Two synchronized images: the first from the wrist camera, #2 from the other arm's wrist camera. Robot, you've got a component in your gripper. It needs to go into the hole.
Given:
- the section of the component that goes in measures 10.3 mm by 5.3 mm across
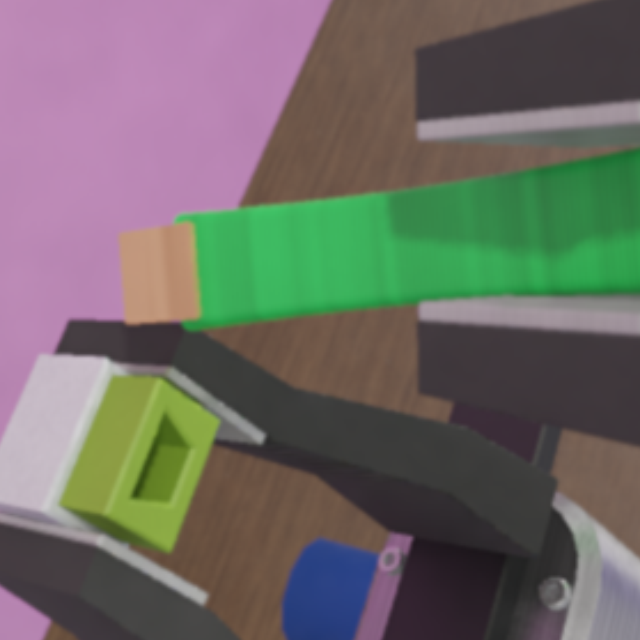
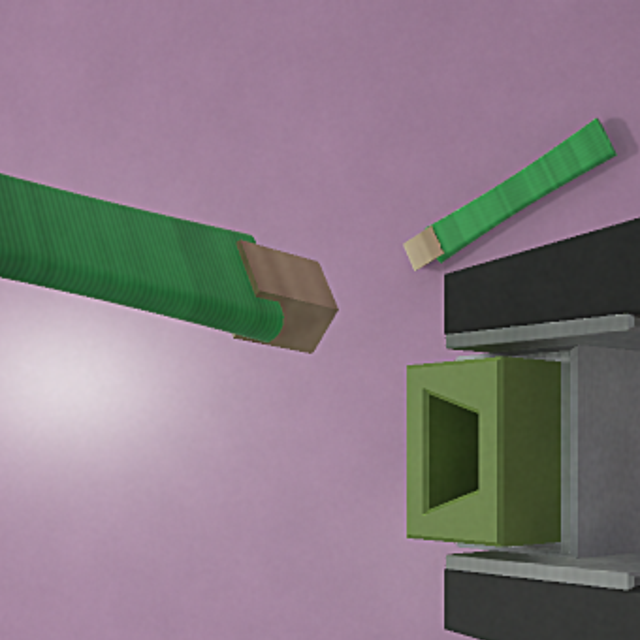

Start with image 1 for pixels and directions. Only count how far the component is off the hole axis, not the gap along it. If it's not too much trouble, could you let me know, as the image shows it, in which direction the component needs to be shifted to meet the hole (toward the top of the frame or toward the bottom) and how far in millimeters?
Toward the bottom of the frame, 21.5 mm
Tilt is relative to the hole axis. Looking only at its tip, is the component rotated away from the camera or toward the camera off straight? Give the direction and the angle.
Toward the camera, 4°
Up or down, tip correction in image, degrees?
Up 4°
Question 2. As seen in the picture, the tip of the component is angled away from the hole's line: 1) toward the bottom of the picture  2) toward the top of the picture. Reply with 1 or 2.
1
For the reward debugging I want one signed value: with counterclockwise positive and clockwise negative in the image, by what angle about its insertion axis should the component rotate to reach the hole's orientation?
-32°
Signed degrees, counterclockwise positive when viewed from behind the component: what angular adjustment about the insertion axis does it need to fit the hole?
-32
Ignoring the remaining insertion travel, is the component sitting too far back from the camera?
No.
